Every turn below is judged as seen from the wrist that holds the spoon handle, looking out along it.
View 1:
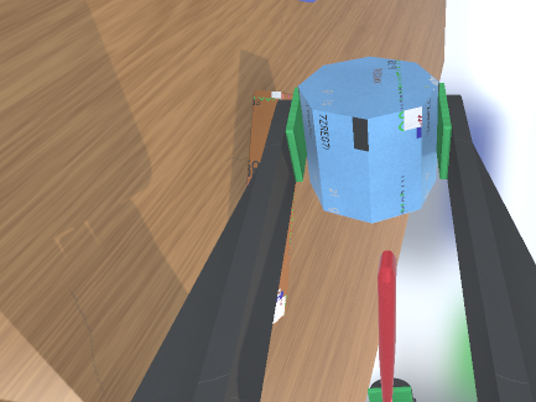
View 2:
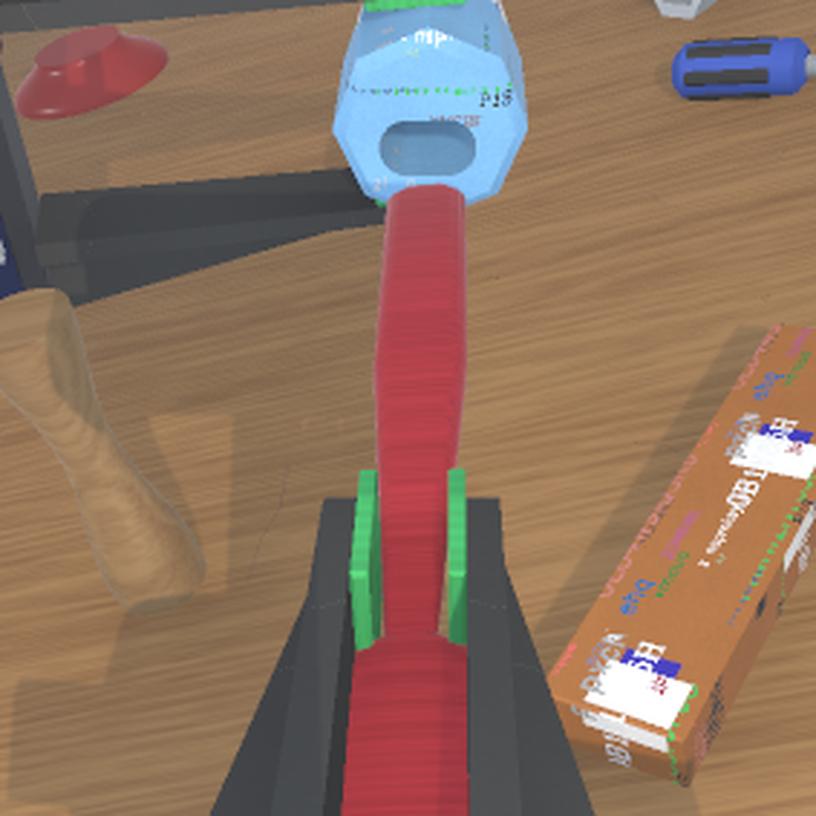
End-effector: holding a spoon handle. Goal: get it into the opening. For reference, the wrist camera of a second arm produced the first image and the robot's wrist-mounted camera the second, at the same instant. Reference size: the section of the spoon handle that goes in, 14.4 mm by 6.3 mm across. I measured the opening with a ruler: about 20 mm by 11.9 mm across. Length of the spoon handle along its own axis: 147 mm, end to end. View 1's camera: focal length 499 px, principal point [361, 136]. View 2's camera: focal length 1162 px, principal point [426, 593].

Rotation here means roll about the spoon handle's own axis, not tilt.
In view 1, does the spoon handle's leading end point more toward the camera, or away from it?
toward
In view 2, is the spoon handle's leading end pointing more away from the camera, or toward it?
away
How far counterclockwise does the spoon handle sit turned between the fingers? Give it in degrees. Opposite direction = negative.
5
